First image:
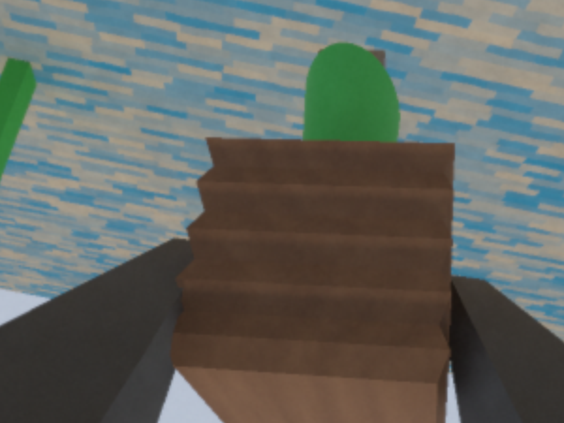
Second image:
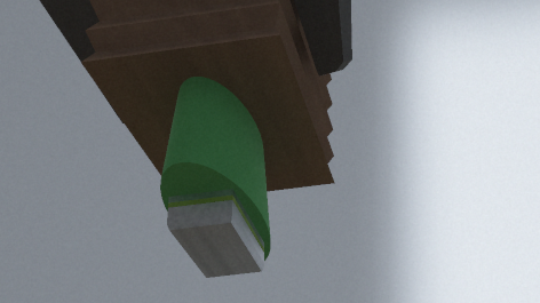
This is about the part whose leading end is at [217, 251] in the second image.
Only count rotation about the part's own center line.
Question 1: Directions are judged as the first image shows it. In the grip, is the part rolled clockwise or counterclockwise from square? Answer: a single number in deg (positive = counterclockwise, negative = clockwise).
11
